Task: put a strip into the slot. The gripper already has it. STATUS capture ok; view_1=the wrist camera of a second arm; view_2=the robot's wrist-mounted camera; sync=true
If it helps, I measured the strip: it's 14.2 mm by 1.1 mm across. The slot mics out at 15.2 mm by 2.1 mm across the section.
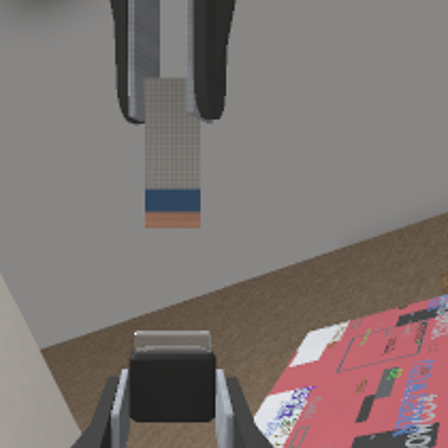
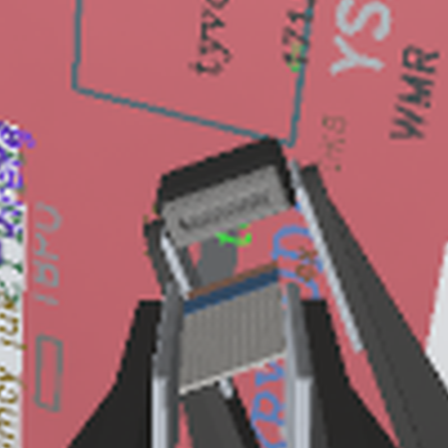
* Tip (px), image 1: (172, 228)
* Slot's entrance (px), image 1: (172, 332)
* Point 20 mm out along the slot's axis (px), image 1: (172, 257)
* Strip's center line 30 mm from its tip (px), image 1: (172, 108)
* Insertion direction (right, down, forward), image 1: [0.00, 0.99, 0.14]
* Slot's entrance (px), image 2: (225, 211)
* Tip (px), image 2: (232, 279)
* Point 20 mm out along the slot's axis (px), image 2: (224, 244)
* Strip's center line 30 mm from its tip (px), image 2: (232, 351)
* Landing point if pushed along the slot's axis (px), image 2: (232, 229)
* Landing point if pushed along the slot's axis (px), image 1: (172, 333)
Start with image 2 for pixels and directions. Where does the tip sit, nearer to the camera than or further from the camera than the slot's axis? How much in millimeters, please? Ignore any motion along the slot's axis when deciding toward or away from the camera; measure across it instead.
Further, 3.1 mm
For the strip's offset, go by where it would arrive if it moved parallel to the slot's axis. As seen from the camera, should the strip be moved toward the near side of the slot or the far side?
near
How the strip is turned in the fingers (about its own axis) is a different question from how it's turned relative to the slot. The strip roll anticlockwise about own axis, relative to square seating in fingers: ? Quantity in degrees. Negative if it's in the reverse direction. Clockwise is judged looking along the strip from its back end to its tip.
20
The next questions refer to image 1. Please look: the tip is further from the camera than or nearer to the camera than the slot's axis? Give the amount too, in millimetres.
Nearer, 3.3 mm
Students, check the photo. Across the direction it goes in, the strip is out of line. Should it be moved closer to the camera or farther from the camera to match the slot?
Farther
